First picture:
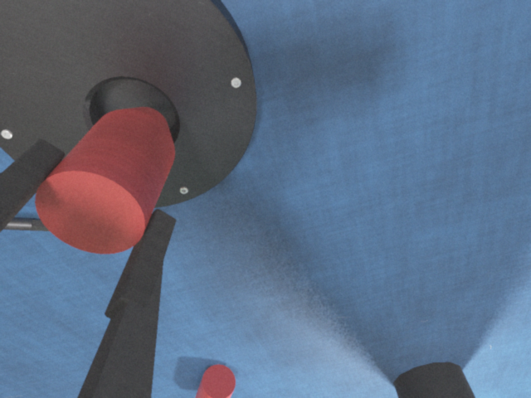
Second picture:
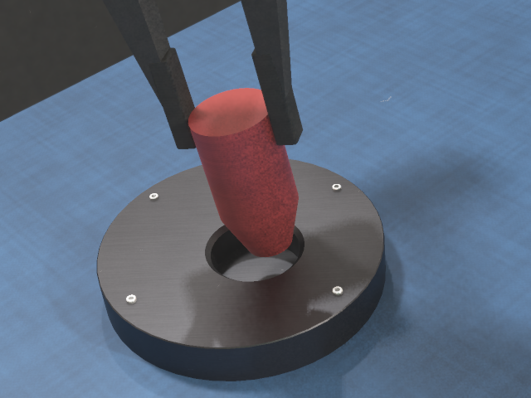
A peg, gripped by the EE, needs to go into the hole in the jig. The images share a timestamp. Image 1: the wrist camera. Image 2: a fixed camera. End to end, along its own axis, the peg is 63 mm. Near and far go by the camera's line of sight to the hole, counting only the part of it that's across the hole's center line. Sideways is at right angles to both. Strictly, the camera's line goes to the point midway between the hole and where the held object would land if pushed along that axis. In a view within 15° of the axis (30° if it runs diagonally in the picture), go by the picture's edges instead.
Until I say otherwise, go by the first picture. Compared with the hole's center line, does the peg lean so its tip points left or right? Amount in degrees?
Right, 8°

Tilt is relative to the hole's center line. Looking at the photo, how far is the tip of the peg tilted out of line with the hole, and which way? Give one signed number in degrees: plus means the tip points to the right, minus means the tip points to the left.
8°
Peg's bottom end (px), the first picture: (147, 126)
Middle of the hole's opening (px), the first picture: (132, 121)
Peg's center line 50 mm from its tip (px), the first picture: (106, 192)
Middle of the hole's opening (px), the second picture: (254, 247)
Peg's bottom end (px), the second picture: (270, 242)
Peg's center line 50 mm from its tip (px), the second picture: (238, 139)
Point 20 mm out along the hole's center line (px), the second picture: (248, 208)
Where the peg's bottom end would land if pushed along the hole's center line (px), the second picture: (270, 244)
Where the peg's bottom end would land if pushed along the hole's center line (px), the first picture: (148, 124)

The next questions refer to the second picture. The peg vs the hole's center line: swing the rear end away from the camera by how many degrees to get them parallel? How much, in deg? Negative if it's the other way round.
-3

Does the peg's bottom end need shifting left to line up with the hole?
Yes
